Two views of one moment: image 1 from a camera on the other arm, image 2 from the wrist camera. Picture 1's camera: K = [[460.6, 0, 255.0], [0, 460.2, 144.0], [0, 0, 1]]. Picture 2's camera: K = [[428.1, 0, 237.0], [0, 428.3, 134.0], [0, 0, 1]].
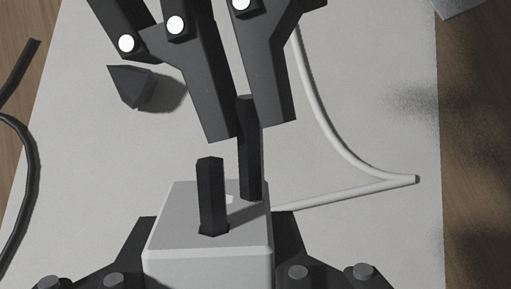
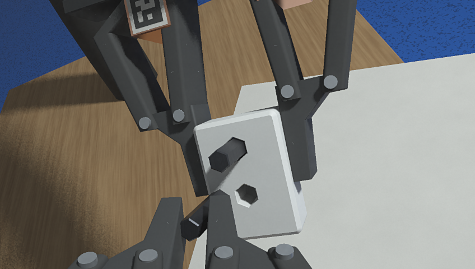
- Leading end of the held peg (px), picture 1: (252, 197)
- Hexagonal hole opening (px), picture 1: (218, 199)
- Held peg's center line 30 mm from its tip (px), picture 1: (248, 97)
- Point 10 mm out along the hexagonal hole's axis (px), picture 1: (216, 168)
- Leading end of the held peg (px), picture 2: (220, 198)
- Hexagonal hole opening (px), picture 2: (246, 195)
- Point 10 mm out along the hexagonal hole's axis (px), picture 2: (238, 204)
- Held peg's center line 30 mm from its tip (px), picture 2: (189, 230)
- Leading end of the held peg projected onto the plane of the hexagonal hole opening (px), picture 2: (220, 198)
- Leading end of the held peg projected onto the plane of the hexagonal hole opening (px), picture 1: (252, 199)

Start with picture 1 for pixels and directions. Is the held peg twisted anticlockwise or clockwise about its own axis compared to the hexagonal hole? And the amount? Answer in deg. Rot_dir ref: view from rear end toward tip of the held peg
Clockwise, 14°

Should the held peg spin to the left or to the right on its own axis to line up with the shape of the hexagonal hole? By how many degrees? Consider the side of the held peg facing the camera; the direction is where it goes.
Right, 14°

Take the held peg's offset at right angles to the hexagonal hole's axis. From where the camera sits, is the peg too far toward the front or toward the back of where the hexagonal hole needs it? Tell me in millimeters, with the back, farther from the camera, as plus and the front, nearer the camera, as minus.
-1.0 mm

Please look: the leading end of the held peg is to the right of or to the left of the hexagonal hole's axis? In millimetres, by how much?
Right, 10.0 mm
